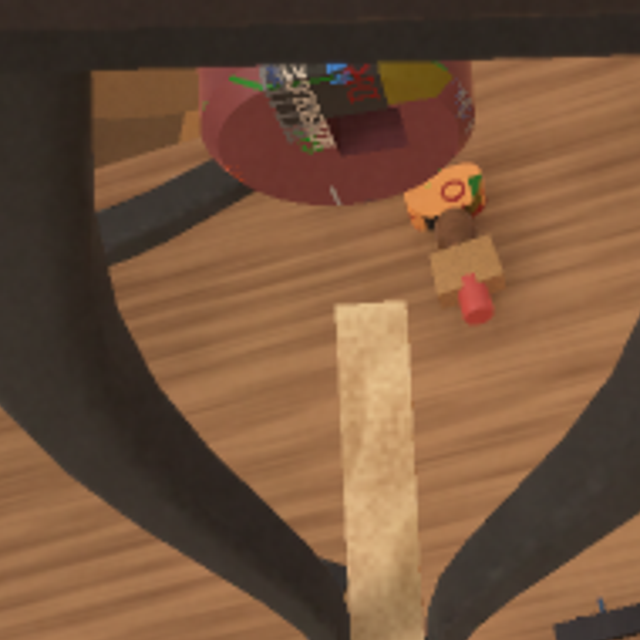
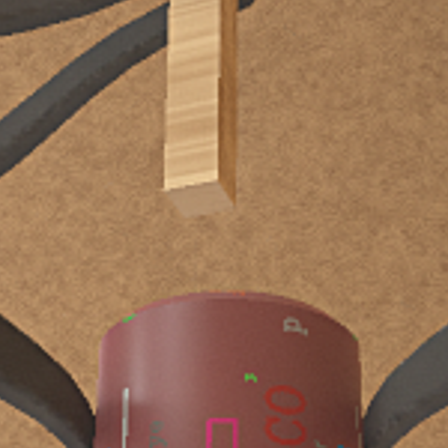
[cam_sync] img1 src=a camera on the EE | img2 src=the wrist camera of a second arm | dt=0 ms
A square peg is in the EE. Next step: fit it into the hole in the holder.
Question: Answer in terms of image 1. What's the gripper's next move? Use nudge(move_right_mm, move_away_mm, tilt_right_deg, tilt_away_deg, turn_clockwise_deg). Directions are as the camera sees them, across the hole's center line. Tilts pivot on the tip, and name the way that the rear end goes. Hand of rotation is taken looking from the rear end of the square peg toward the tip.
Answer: nudge(0.8, 3.9, 0, 0, -7)
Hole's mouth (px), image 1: (368, 132)
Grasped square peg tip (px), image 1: (372, 316)
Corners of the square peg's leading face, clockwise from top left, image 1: (335, 305), (406, 300), (408, 327), (341, 332)
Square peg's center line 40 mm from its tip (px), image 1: (386, 597)
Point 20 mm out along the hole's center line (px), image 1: (375, 264)
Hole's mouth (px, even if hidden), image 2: (221, 355)
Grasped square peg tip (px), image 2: (200, 199)
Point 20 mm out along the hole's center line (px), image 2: (222, 246)
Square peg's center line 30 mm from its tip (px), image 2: (203, 54)
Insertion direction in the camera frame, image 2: [-0.01, 0.95, -0.30]
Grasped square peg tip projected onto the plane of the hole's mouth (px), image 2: (197, 356)
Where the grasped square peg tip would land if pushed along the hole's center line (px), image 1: (362, 117)
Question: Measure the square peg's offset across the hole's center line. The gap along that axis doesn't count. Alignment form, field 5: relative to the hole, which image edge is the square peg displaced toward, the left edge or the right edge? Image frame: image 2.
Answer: Left edge
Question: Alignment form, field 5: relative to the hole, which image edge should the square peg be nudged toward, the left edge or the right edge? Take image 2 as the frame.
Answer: Right edge
